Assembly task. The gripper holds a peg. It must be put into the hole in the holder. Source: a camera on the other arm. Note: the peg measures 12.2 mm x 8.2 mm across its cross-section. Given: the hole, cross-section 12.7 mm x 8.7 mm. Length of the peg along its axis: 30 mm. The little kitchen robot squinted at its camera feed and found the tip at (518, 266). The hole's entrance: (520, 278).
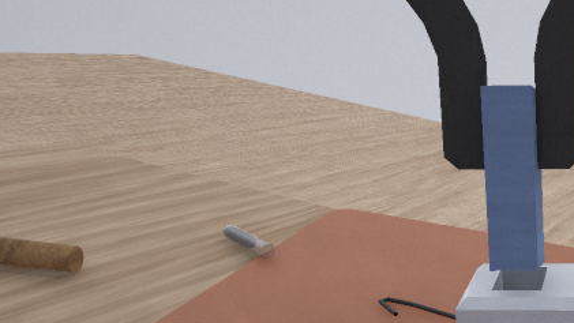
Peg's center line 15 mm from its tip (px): (514, 180)
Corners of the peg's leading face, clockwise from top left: (489, 270), (500, 262), (544, 262), (538, 270)
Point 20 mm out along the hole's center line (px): (514, 167)
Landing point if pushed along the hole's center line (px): (519, 281)
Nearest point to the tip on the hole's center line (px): (519, 263)
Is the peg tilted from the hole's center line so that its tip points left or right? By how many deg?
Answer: 0.9° left
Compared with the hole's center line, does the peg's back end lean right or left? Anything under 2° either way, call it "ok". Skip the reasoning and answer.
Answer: ok
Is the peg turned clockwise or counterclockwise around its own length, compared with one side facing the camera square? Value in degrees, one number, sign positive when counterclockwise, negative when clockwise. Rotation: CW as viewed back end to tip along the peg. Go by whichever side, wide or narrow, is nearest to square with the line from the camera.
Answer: -7.6
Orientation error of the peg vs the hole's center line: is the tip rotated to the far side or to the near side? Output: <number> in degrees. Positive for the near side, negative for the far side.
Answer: 11.5
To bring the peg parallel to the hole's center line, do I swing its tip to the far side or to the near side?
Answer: Far side
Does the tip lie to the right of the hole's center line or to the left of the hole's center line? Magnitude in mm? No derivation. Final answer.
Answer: 0.3 mm left
